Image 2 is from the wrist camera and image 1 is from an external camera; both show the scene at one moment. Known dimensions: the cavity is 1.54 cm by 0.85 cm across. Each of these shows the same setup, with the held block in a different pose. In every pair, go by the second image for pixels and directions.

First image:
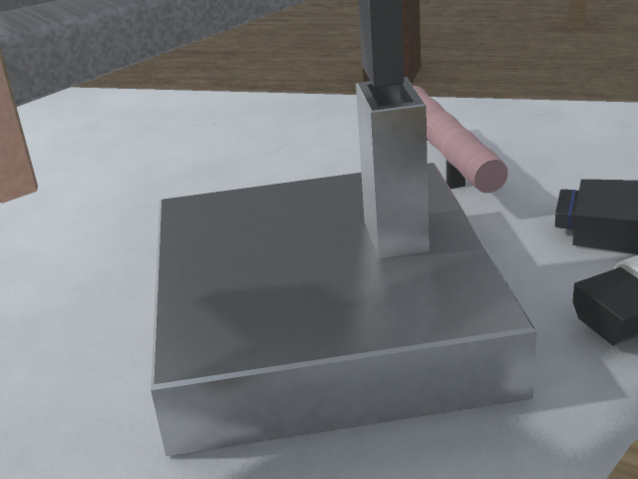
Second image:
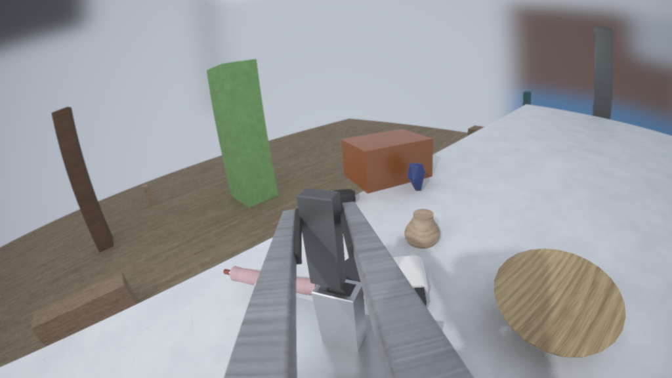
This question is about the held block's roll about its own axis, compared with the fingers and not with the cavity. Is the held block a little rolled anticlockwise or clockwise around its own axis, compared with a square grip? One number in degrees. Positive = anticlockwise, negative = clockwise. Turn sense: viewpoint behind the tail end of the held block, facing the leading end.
-28

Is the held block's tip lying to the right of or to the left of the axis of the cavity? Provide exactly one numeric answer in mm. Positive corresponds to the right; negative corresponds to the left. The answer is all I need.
-3.6
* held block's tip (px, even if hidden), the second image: (328, 281)
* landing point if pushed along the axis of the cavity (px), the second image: (329, 286)
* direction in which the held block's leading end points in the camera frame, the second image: [0.07, 0.91, 0.41]
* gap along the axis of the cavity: 3.2 mm

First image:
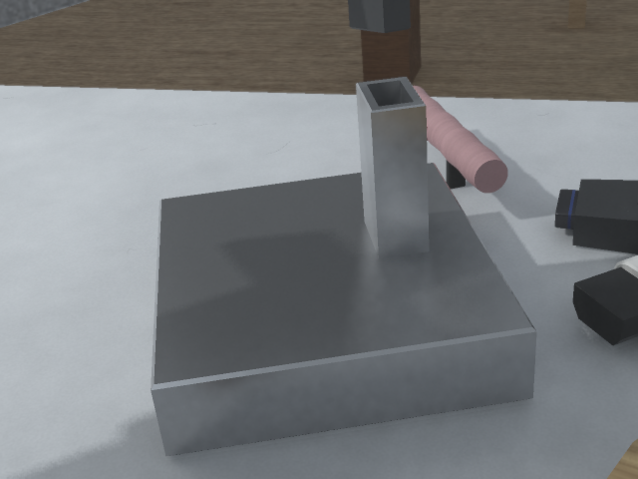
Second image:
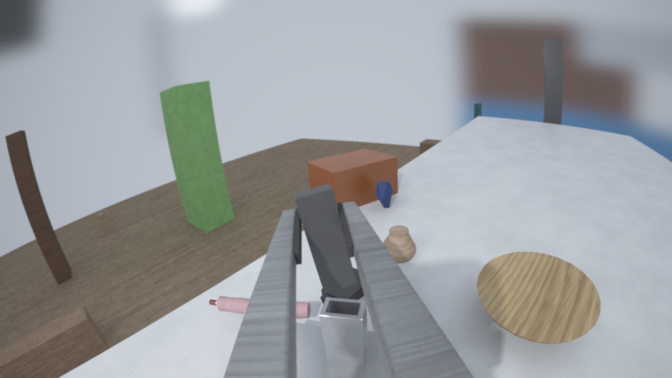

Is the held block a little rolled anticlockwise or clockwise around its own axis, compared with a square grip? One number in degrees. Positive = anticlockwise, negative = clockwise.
5

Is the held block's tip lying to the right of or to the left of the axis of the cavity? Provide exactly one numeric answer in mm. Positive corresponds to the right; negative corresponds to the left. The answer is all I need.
-0.6
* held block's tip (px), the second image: (339, 284)
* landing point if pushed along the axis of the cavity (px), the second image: (342, 310)
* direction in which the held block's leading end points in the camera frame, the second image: [0.23, 0.93, 0.29]
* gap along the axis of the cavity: 16.0 mm

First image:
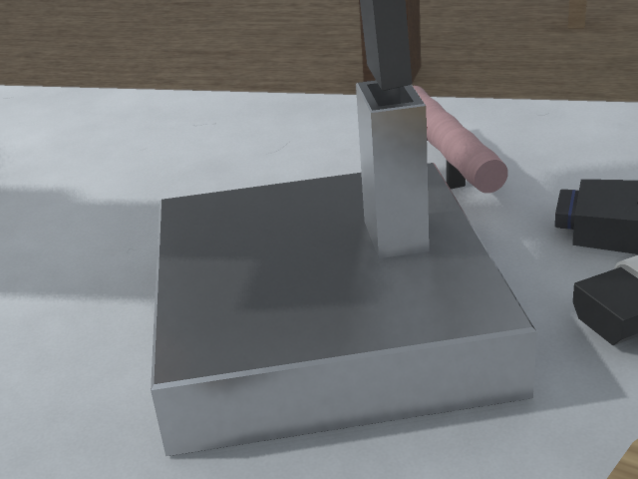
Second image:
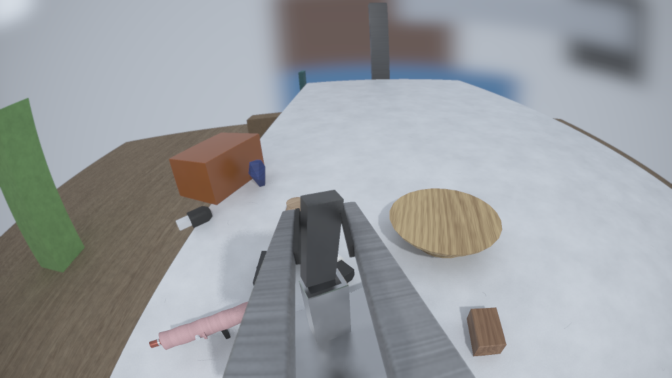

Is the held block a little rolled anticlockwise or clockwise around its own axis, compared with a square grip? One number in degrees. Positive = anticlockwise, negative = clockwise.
20

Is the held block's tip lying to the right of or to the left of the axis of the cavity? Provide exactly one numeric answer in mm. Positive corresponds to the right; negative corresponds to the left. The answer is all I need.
-2.2
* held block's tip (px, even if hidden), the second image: (317, 278)
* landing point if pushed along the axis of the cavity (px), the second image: (318, 283)
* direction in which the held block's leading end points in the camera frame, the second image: [-0.08, 0.87, 0.49]
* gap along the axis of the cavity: 3.5 mm

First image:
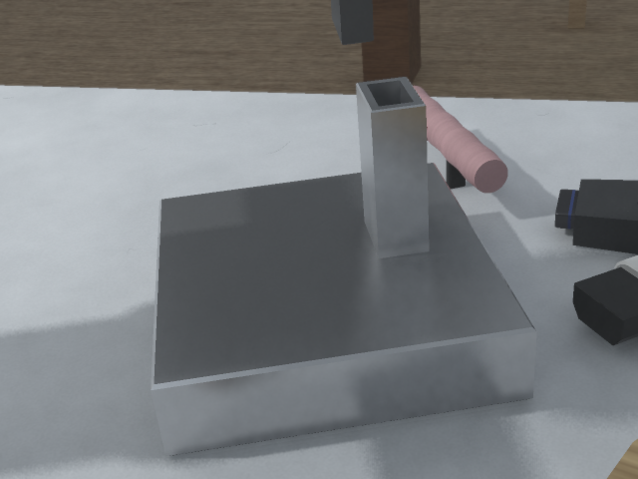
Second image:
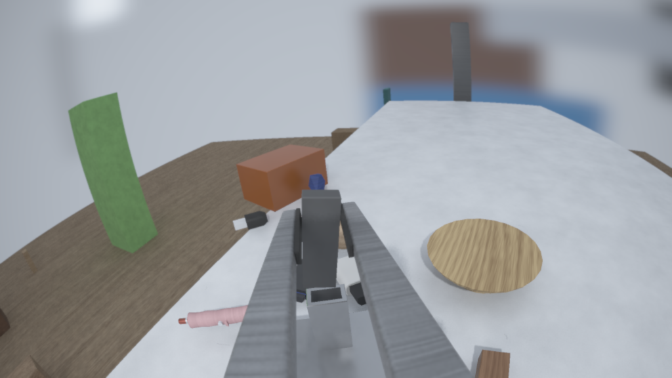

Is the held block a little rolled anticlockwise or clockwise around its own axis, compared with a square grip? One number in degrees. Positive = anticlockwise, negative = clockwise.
0

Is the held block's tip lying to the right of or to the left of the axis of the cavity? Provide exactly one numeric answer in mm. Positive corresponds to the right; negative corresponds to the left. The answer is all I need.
-2.3
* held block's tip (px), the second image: (319, 282)
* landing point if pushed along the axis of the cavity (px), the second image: (323, 306)
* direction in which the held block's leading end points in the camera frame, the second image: [-0.05, 0.92, 0.39]
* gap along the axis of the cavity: 15.8 mm

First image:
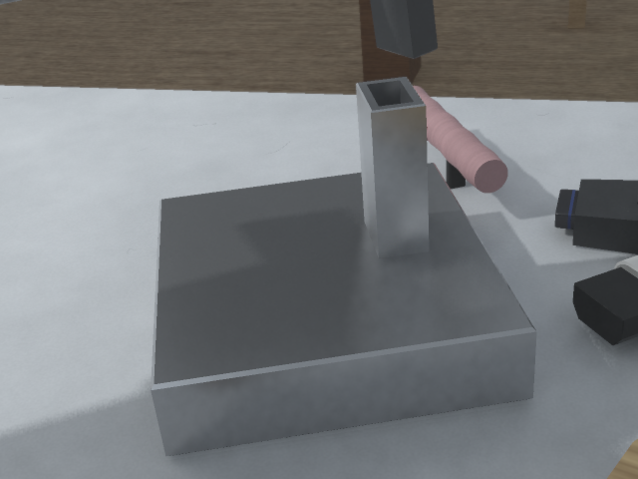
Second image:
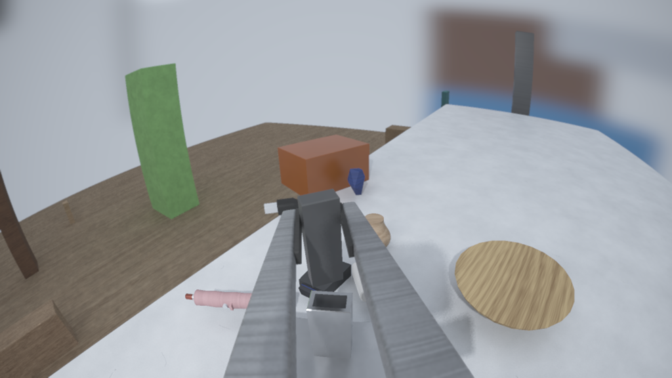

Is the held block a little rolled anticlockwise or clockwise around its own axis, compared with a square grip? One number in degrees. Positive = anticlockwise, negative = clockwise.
13

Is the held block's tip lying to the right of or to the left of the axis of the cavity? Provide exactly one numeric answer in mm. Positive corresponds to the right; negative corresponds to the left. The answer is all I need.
-1.2
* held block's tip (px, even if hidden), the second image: (325, 278)
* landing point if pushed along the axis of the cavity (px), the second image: (326, 293)
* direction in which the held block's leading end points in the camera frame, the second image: [0.04, 0.87, 0.49]
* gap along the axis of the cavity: 9.6 mm
